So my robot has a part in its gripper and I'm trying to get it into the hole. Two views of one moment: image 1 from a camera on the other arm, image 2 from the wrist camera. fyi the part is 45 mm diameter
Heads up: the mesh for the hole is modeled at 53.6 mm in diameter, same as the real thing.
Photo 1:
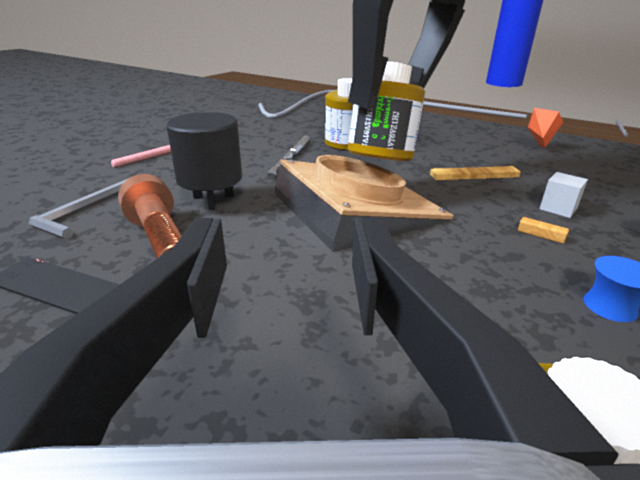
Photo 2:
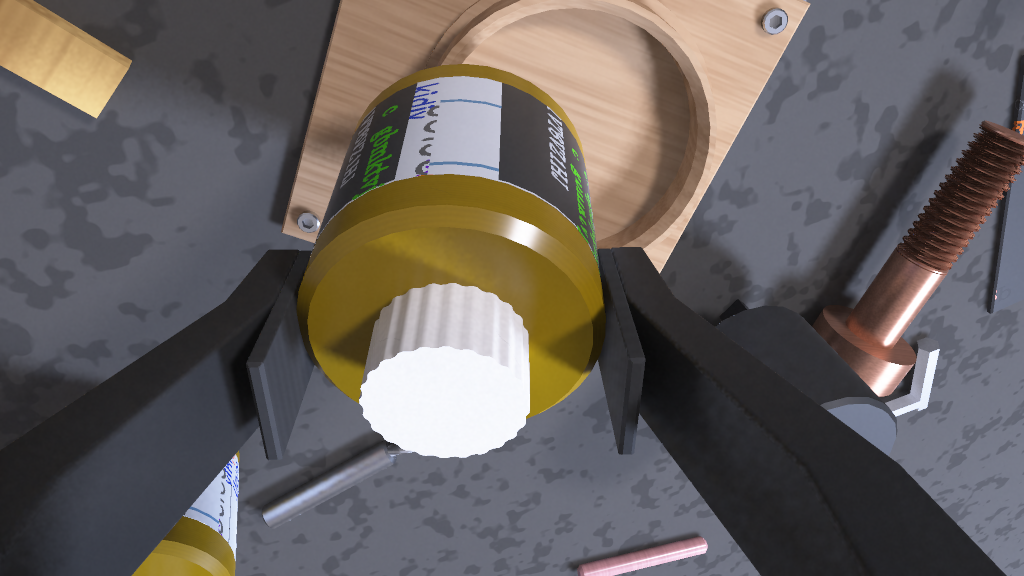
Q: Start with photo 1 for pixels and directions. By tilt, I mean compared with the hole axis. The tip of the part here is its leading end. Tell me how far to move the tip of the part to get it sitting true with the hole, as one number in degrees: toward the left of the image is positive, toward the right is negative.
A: 8°

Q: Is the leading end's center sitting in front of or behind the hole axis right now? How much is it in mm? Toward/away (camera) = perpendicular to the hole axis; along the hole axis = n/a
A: Behind, 17.8 mm

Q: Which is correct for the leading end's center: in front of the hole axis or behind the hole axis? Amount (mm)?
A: Behind, 17.8 mm

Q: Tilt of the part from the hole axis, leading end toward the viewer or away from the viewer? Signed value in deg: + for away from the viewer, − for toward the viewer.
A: -7

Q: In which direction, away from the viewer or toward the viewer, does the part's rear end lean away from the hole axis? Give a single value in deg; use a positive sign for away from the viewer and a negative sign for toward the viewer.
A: 7

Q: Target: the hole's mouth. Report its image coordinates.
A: (361, 170)

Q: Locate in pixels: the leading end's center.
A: (379, 156)

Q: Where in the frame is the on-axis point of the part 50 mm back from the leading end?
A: (392, 79)

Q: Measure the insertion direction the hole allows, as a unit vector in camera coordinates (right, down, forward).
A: [-0.24, 0.89, 0.39]

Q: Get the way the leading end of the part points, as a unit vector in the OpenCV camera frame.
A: [-0.12, 0.95, 0.27]

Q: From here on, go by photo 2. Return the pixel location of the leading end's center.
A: (468, 171)

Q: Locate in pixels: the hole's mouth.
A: (567, 149)

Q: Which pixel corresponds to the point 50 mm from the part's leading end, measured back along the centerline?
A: (449, 358)

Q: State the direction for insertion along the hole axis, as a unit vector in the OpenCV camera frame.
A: [-0.02, -0.51, 0.86]

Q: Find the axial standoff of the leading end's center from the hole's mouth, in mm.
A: 8.7 mm

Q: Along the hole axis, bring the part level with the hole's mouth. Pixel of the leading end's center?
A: (469, 155)

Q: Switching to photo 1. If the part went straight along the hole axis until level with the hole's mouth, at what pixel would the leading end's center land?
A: (375, 168)

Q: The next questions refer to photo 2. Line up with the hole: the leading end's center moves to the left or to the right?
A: Right
